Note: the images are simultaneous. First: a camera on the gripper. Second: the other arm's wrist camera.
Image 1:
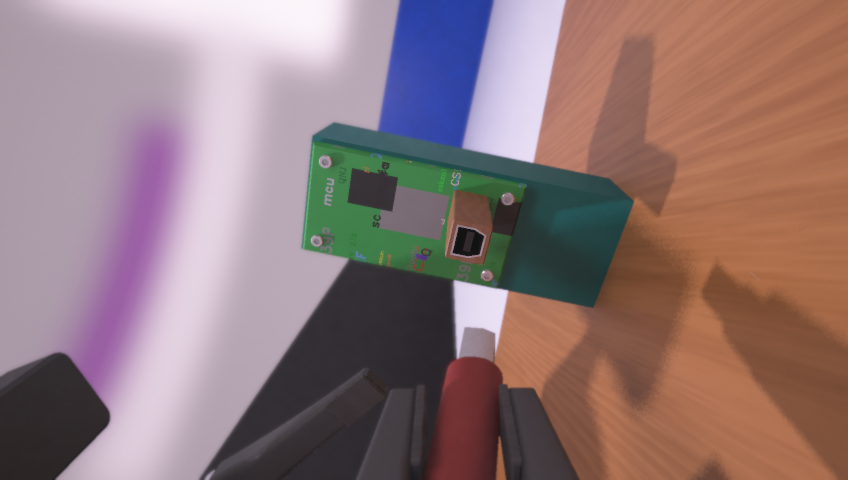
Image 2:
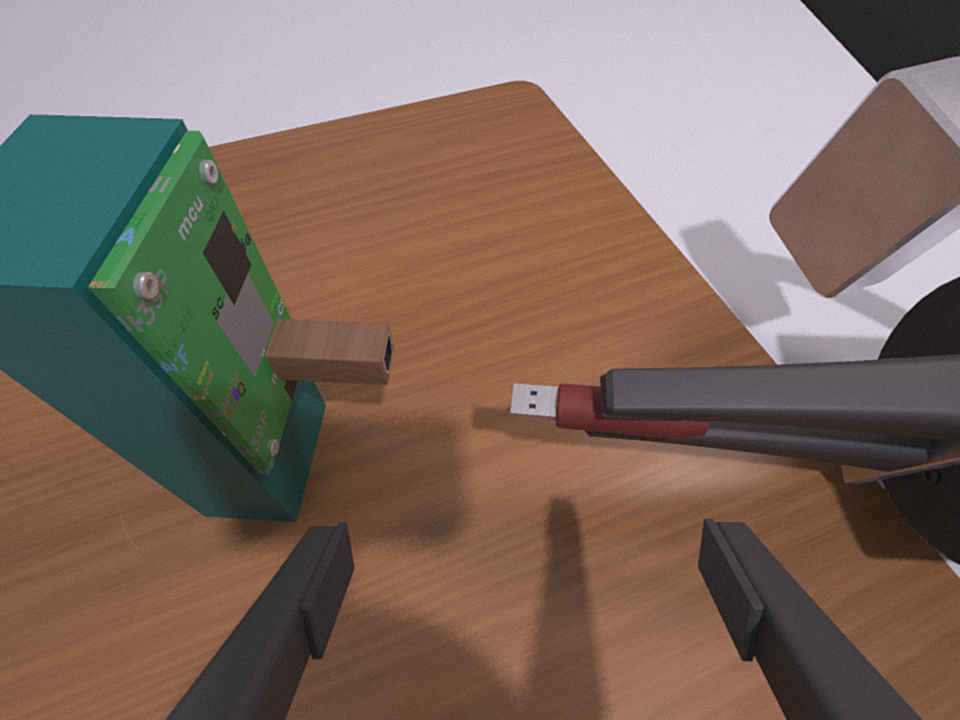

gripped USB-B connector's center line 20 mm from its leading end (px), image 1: (471, 403)
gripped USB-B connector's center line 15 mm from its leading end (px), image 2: (569, 406)
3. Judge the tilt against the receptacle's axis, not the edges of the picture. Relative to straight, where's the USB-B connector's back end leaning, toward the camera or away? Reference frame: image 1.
It's leaning away from the camera.
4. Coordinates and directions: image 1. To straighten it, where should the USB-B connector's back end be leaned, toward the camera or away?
It should be leaned toward the camera.
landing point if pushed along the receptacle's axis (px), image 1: (476, 275)
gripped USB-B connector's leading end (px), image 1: (480, 340)
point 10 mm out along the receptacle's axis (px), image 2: (424, 356)
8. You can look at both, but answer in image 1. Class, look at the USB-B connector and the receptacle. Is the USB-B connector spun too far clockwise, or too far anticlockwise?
anticlockwise
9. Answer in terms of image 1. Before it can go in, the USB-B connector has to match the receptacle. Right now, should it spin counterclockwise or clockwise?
clockwise
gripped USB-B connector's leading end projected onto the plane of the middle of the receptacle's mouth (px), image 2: (384, 395)
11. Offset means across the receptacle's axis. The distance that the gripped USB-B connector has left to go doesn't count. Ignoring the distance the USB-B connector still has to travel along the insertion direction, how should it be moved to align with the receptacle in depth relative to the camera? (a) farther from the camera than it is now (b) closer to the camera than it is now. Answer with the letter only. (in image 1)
b
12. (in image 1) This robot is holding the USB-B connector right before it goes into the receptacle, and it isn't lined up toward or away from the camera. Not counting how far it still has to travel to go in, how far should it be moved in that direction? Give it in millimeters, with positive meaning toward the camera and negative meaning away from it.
+11 mm
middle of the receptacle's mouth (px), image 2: (388, 354)
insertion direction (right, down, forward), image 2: [-1.00, -0.05, 0.04]
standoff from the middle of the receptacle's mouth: 34 mm
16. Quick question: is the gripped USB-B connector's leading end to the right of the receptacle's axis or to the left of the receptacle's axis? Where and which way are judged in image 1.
right
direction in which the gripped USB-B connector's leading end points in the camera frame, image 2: [-0.98, -0.07, 0.18]
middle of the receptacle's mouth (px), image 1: (468, 242)
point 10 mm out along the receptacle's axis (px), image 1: (469, 256)
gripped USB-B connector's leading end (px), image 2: (512, 401)
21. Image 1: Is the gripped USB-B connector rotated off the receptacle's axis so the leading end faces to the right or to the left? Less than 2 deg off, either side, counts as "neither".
right
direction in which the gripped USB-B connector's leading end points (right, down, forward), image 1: [0.20, -0.45, 0.87]
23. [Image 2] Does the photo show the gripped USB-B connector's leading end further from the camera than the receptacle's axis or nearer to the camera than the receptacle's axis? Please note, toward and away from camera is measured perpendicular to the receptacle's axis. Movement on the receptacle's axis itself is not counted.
nearer
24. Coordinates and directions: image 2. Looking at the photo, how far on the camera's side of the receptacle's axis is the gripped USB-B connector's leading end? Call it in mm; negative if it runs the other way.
1
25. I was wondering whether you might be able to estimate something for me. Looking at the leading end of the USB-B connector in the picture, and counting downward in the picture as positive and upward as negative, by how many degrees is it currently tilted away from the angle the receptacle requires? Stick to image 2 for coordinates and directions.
-2°
